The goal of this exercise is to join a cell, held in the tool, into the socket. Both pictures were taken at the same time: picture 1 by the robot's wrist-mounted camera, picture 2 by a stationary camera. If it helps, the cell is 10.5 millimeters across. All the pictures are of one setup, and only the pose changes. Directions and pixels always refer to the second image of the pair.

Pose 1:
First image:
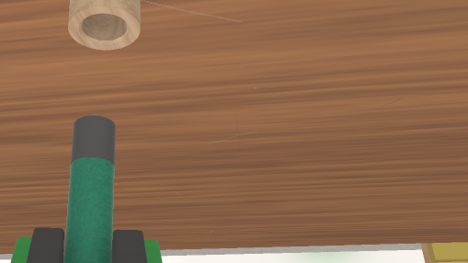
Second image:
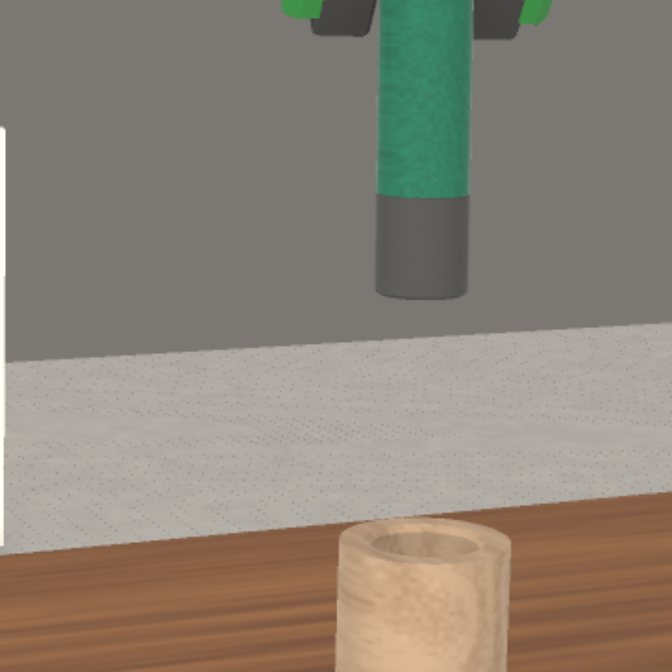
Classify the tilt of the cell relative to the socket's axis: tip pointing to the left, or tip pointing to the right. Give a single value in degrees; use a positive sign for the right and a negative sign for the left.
1

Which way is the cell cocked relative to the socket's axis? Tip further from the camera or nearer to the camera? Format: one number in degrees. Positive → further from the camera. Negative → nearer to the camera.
-2

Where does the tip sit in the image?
[421, 294]

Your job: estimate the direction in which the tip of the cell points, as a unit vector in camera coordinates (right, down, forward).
[-0.02, 0.99, 0.13]

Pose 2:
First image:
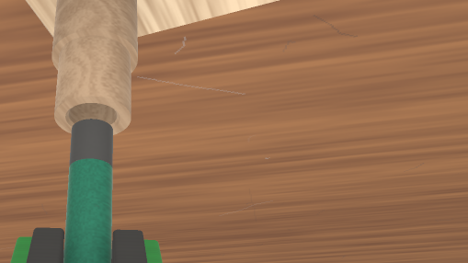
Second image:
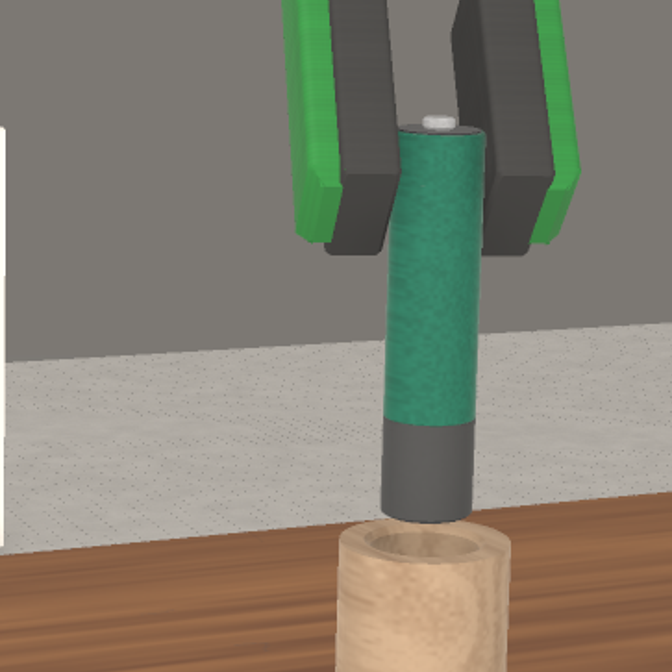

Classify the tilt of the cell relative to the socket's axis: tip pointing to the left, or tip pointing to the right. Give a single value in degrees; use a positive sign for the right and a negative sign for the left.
0

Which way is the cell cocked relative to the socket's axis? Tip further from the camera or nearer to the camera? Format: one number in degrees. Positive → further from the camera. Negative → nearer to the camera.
0

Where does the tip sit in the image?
[426, 512]

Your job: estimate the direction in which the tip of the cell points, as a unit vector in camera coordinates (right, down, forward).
[-0.04, 0.99, 0.16]

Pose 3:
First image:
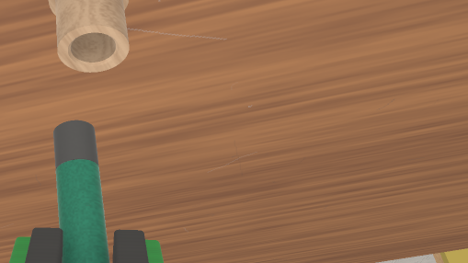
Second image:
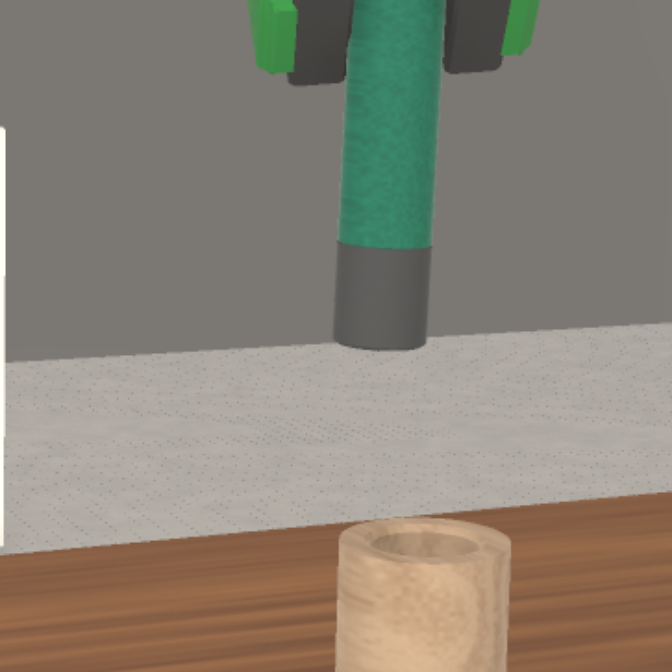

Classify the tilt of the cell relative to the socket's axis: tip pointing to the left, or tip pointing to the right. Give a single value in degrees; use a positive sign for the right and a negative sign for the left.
-1

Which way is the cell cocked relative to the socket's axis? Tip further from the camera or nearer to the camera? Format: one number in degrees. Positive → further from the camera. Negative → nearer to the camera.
-1

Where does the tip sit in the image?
[379, 343]

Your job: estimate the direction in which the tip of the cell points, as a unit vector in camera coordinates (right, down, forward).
[-0.06, 0.99, 0.14]
